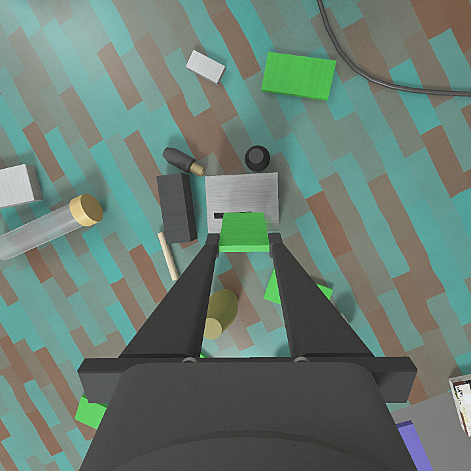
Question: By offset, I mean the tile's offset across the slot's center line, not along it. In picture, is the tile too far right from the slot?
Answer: Yes
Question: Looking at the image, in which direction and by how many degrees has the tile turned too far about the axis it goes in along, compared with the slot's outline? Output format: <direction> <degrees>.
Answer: clockwise 3
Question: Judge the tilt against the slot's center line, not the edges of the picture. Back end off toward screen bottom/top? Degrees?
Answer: Toward screen bottom, 17°
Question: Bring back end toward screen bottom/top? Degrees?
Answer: Toward screen top, 17°
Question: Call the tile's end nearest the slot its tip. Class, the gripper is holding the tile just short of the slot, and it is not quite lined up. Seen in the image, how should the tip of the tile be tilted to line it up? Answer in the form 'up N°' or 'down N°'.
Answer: down 17°
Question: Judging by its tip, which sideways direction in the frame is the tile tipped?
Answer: Left
